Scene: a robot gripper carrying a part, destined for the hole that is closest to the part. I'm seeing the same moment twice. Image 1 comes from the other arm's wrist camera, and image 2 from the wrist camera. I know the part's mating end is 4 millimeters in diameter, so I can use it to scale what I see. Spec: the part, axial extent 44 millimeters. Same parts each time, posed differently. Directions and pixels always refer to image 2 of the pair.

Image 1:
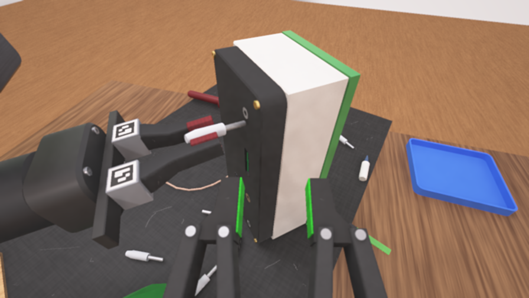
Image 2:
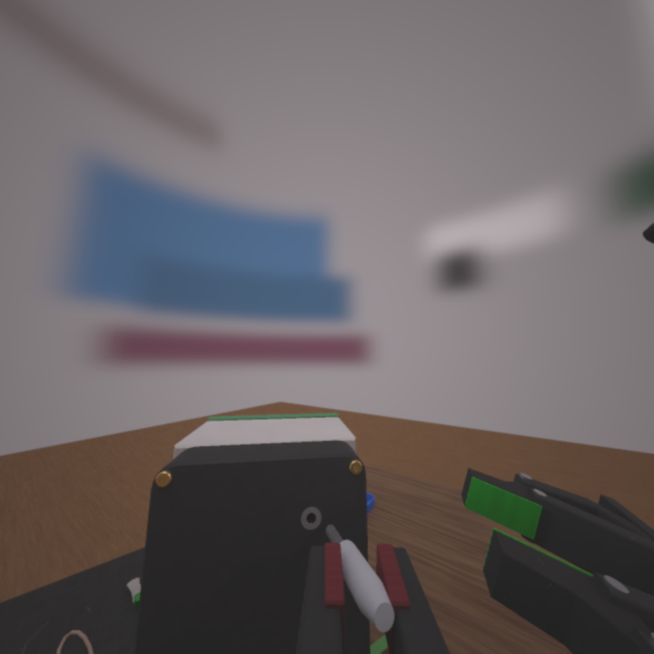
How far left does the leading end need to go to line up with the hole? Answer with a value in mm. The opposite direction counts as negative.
+6.8
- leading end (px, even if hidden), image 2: (329, 529)
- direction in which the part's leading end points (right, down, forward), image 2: [-0.28, 0.30, 0.91]

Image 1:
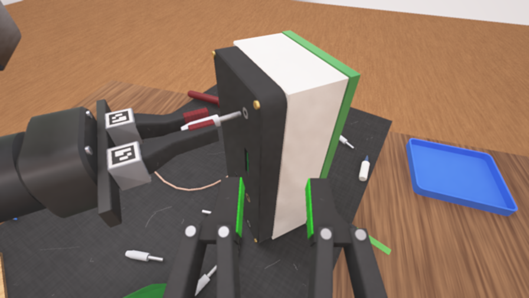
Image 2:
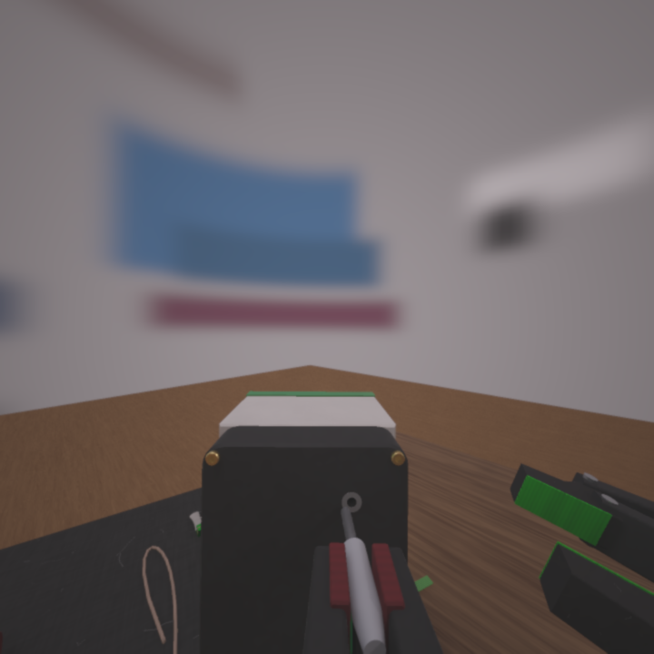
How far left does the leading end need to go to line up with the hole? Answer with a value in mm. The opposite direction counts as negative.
-3.3
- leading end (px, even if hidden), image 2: (345, 510)
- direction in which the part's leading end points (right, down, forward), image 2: [-0.07, 0.02, 1.00]

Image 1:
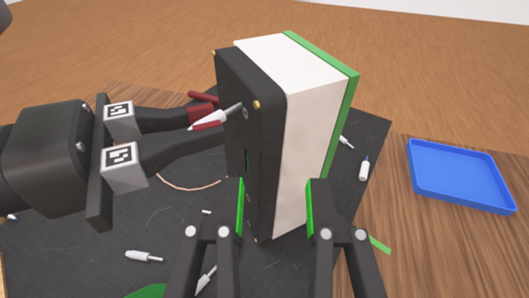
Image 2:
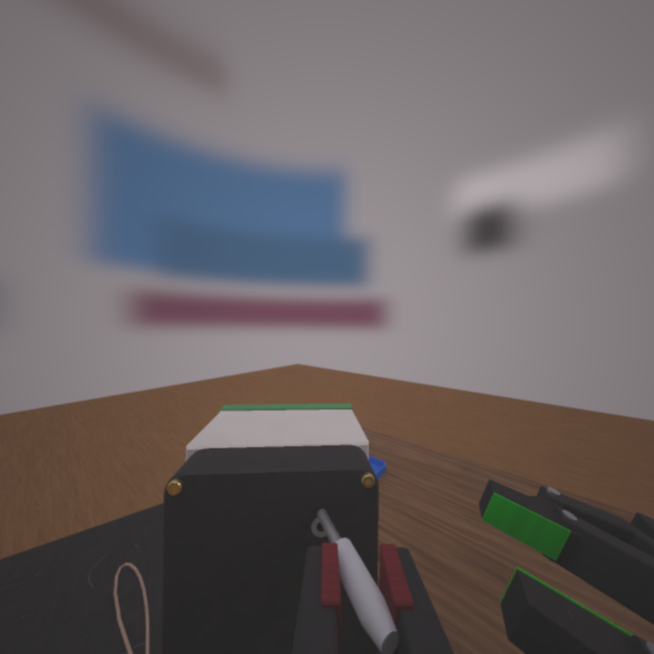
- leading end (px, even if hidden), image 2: (320, 512)
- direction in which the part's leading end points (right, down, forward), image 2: [-0.40, 0.00, 0.92]
